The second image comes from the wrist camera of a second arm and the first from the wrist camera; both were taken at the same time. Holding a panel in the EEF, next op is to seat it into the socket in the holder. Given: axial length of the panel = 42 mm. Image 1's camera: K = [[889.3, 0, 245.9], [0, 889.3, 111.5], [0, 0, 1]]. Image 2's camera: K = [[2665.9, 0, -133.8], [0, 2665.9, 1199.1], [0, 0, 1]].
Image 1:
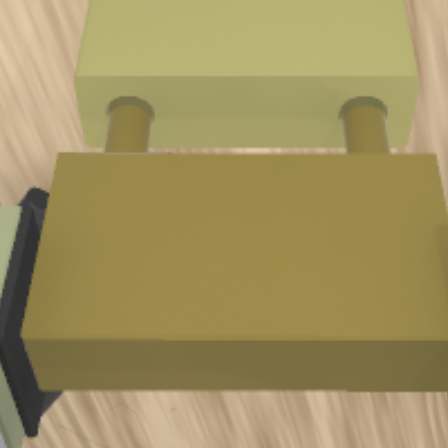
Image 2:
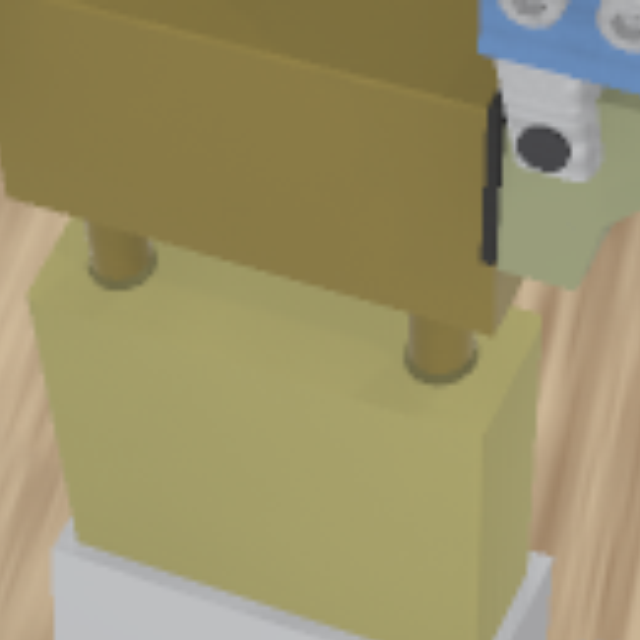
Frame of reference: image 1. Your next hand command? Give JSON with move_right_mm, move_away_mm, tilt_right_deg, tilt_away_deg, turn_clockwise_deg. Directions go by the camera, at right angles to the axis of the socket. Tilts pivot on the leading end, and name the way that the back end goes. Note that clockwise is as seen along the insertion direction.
{"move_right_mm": -0.1, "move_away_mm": -0.1, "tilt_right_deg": 0, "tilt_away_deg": 0, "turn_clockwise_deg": 0}
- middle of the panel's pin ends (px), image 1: (247, 117)
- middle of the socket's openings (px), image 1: (246, 113)
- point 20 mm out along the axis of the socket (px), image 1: (246, 216)
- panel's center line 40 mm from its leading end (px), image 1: (246, 351)
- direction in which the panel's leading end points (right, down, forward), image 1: [0.00, -0.71, 0.70]
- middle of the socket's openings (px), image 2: (278, 307)
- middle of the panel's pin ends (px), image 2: (278, 303)
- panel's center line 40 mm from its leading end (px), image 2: (254, 5)
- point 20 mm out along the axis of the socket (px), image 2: (267, 169)
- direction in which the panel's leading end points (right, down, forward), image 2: [0.19, 0.36, 0.91]
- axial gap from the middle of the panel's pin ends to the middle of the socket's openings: 0.7 mm
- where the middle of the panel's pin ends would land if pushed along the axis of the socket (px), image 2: (278, 308)
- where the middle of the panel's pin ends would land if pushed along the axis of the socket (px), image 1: (247, 114)
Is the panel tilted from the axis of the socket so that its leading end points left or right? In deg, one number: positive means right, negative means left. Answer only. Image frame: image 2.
0
